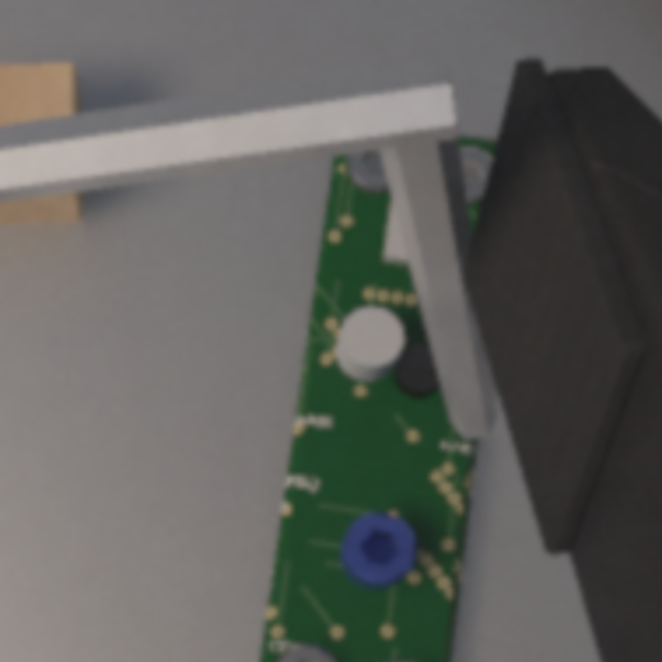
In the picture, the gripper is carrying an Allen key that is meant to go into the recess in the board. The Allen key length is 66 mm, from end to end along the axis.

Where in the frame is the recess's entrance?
(380, 546)

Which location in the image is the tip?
(474, 419)

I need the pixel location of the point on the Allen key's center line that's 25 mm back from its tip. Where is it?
(457, 337)

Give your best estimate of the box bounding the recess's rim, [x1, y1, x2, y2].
[362, 530, 398, 563]

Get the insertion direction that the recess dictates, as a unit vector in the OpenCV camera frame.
[0.12, 0.28, 0.95]

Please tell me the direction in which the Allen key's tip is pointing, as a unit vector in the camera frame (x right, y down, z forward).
[0.30, 0.23, 0.92]

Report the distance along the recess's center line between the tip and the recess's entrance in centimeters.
Unclear from nearly end-on: roughly 4.90 to 7.00 cm. A side view would help.

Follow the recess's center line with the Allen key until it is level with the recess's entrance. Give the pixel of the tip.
(390, 556)

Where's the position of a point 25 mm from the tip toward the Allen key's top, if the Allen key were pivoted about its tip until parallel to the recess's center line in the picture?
(537, 316)

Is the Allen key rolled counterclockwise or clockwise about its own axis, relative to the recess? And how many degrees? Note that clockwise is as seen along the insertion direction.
12.9° counterclockwise

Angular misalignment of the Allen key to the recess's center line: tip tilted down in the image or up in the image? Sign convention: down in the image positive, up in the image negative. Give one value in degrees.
-2.3

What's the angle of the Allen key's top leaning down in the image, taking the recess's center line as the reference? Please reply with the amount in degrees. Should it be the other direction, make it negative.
2.3

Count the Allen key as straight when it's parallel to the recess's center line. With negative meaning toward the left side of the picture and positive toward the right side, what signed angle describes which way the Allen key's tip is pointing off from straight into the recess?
+10.5°

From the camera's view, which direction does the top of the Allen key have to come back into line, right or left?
Right

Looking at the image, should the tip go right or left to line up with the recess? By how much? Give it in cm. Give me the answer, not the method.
0.09 cm left

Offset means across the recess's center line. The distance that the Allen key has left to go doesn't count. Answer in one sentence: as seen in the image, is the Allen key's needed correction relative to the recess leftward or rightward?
Its needed correction is leftward.

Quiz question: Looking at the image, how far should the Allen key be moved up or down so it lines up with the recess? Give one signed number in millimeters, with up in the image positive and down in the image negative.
+1.0 mm

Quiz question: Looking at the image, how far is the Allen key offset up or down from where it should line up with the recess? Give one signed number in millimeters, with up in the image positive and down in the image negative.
-1.0 mm
